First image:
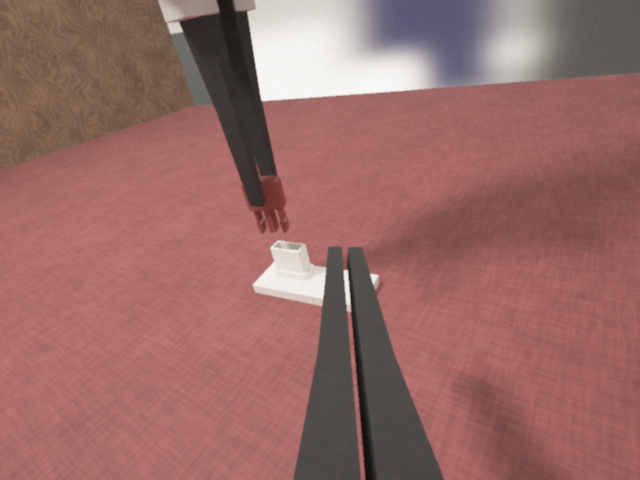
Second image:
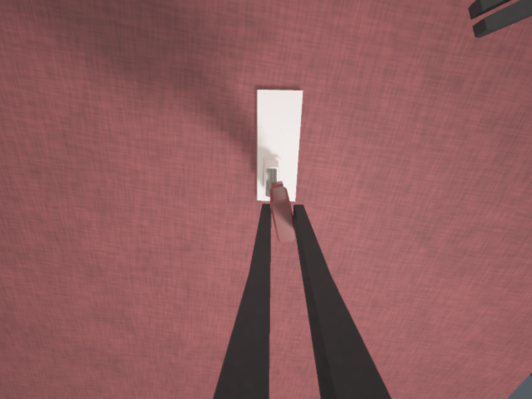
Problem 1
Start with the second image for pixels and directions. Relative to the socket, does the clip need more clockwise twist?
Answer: Yes.

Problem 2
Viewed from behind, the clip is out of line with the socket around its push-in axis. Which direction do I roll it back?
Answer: Clockwise

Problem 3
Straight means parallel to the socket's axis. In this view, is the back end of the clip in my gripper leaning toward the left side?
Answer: No

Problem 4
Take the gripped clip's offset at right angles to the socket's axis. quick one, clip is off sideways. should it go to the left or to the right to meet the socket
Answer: to the left

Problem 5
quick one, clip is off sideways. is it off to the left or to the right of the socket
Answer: to the right

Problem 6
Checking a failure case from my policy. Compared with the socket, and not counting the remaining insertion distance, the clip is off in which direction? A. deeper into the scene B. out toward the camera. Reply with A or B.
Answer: A

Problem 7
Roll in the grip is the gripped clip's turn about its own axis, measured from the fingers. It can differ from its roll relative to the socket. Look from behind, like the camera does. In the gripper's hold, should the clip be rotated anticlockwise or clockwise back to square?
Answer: It should be rotated clockwise by 13 degrees.

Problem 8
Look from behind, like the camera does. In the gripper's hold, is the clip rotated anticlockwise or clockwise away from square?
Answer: It's rotated anticlockwise by 13 degrees.
